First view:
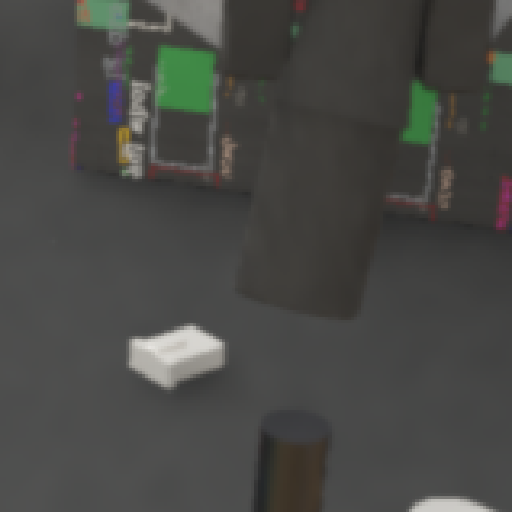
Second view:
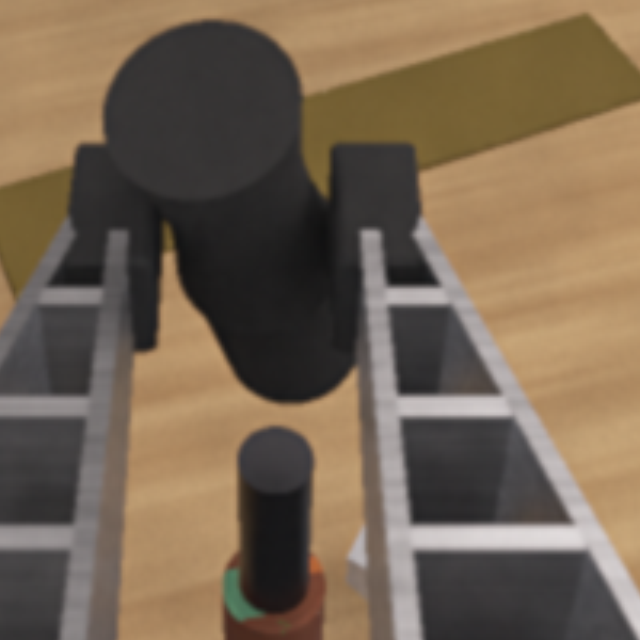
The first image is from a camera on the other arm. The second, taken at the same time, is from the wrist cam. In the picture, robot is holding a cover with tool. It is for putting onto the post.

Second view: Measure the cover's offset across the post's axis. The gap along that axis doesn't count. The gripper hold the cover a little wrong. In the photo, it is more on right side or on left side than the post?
Right side
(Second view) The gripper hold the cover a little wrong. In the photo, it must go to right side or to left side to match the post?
Left side
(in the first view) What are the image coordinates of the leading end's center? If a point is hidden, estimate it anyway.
(295,303)
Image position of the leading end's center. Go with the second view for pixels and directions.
(293,337)
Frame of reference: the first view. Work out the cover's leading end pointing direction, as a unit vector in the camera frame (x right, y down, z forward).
[-0.23, 0.94, 0.24]
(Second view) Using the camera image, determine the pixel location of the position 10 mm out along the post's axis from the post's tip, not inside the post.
(276,406)
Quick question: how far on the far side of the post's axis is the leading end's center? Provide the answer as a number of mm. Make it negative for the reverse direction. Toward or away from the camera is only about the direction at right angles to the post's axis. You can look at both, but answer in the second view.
3.2
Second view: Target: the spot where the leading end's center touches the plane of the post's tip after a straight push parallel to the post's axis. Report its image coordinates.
(291,435)
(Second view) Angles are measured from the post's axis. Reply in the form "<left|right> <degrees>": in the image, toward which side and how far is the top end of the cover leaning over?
left 8.9
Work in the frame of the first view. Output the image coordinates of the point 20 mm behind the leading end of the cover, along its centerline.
(334,138)
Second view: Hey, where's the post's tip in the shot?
(275,459)
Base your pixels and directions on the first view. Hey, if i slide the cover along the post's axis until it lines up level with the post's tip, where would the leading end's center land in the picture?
(282,437)
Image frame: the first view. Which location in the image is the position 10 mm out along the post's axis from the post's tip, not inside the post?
(303,354)
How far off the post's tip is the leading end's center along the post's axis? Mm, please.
18.3 mm
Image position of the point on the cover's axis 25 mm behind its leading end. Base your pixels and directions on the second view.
(256,243)
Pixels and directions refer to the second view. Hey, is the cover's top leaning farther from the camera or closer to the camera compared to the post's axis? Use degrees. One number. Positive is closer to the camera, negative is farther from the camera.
17.2
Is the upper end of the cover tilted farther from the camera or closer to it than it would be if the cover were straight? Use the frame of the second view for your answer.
closer
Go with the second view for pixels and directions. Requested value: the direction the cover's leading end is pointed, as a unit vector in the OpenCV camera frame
[0.16, 0.54, 0.83]
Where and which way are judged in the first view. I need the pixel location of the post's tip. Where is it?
(295,425)
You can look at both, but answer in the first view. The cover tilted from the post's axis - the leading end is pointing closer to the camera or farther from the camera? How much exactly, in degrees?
17.8° closer
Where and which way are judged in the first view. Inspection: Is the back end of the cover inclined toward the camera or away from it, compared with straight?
The back end is inclined 17.8° away from the camera.
